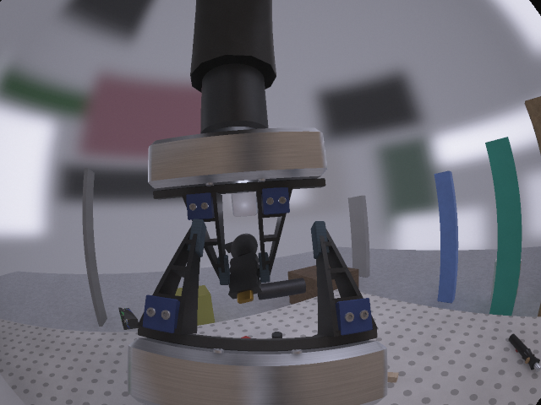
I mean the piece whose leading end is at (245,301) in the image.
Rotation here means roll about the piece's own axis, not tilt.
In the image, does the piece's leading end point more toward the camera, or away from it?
toward
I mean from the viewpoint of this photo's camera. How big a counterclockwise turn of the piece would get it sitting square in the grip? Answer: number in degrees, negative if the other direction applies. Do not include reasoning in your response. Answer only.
-18.0
